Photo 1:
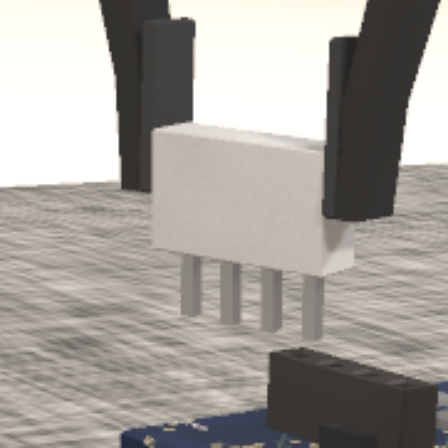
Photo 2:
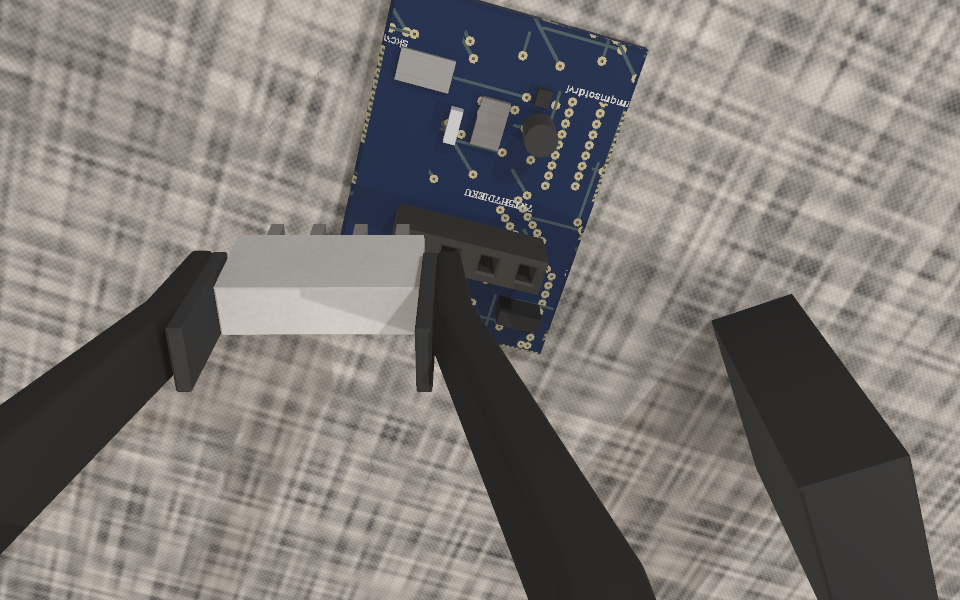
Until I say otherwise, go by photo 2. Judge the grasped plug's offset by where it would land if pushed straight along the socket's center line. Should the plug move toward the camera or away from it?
away
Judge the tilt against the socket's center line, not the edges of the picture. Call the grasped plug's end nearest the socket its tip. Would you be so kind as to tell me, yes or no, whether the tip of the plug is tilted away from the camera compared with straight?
No
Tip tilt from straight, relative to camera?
3° toward the camera.
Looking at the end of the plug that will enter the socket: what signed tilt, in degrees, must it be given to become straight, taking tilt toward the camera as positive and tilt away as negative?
-3°
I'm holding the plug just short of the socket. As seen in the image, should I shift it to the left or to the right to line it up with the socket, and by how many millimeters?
To the right, 25.5 mm
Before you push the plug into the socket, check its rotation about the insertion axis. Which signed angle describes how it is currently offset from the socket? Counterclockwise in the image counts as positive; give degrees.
+15°
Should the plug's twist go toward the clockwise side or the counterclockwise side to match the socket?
clockwise
